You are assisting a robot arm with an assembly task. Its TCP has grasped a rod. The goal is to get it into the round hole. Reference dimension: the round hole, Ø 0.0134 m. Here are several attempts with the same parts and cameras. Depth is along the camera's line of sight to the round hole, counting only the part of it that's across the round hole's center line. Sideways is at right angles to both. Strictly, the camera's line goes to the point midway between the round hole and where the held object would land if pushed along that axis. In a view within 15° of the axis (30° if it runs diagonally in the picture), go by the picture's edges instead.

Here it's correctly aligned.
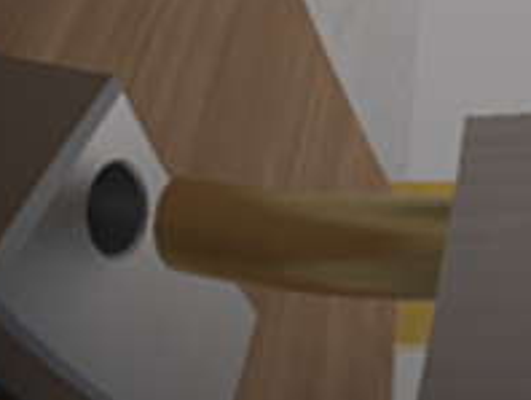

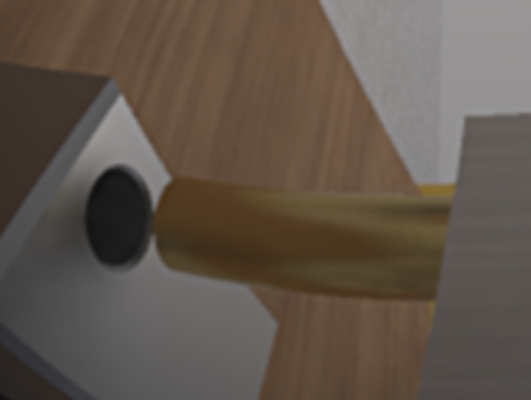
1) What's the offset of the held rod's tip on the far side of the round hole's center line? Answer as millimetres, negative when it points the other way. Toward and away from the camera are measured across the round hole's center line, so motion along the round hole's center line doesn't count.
3.2

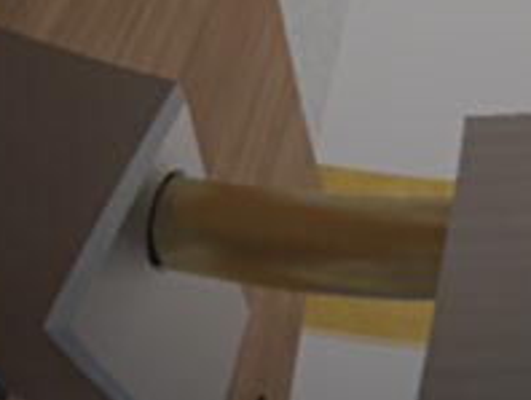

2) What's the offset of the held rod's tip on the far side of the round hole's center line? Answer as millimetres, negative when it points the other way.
0.0

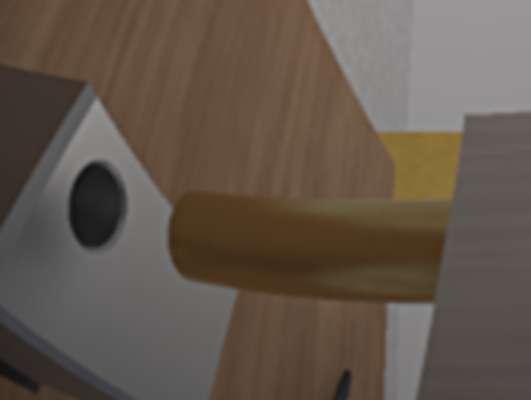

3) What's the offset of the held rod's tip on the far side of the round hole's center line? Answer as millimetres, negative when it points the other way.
-1.2

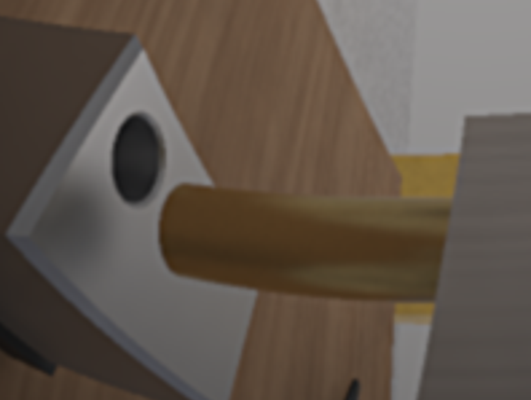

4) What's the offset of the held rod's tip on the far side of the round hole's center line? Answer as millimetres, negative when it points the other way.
-4.6

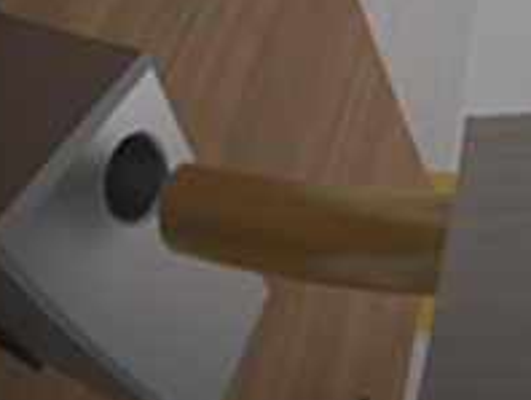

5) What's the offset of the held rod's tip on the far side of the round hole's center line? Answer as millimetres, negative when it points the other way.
-1.1

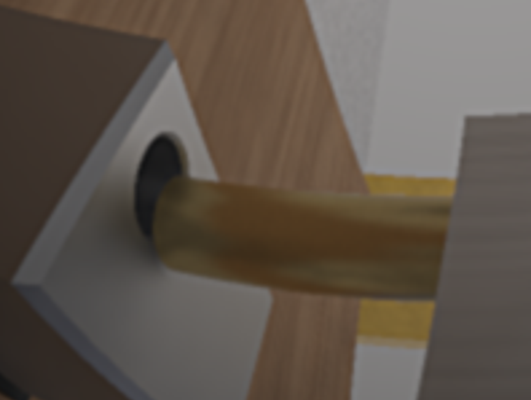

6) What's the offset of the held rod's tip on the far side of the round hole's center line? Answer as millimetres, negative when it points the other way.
4.7

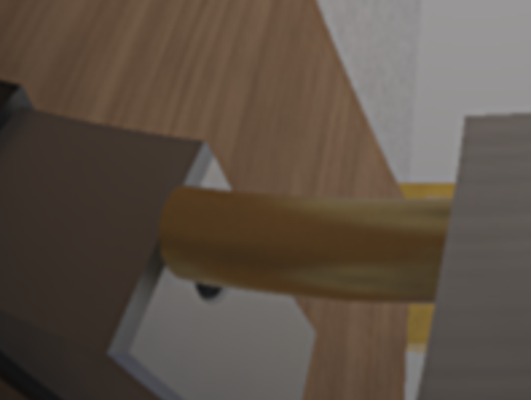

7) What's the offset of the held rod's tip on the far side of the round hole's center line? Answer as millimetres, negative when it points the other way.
-14.9
